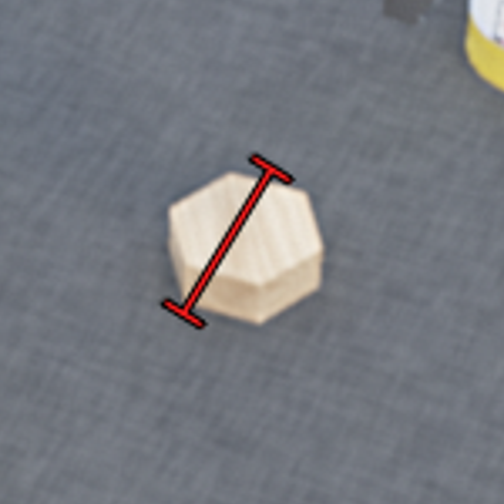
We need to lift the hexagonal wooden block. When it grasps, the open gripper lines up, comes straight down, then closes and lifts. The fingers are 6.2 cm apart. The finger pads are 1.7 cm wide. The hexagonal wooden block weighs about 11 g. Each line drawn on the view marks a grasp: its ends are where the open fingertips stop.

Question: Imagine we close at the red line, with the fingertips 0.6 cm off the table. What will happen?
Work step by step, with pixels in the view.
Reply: Open fingertips: (183, 313) and (271, 169)
Way in: clear.
The fingers overlap it by 0.9 cm from their tips.
Width at the pads: 3.7 cm
Once gripped, the pads press on it head-on.
Weight: about 11 g
Center of mass: (244, 247), 0.6 cm horizontally from the middle of where it's gripped
The pads can hold that.
Answer: It's held firmly, and lifts cleanly.
